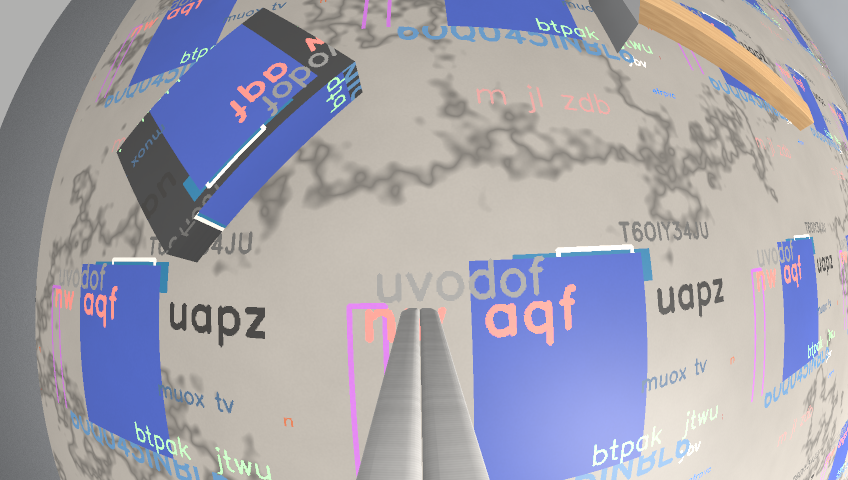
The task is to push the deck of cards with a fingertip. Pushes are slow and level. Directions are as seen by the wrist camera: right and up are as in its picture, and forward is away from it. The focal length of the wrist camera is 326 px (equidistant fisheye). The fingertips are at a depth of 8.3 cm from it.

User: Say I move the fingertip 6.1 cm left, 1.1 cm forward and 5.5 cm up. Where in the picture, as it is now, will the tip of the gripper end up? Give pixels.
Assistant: (240, 133)

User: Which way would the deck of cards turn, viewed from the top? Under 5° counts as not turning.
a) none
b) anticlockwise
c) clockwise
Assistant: a

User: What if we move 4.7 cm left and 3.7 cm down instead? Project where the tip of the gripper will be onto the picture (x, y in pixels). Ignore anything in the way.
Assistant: (270, 419)
